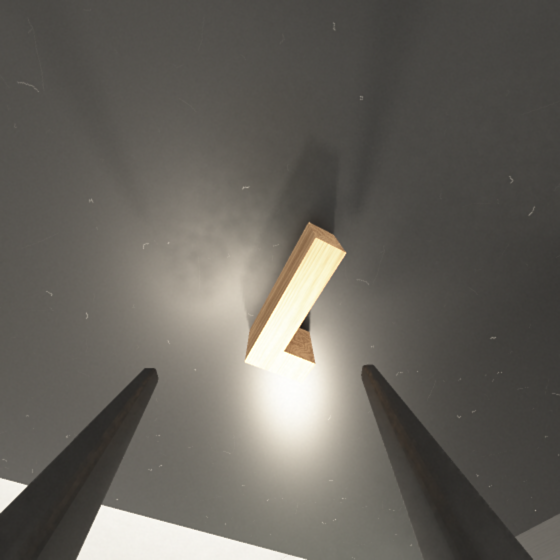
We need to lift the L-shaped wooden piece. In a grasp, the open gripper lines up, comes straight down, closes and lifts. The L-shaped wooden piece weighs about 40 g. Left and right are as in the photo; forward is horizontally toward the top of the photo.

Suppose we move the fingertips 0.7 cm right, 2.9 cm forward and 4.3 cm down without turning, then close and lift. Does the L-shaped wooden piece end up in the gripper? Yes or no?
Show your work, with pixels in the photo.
Open fingertips: (187, 287) and (358, 285)
Their height above the table: 1.3 cm
Way in: clear.
The fingers overlap it by 2.1 cm from their tips.
Width at the pads: 2.0 cm
Once gripped, the pads press on it about 5° from head-on.
Weight: about 40 g
Center of mass: (289, 309), 1.5 cm horizontally from the middle of where it's gripped
The pads can hold that.
Answer: Yes
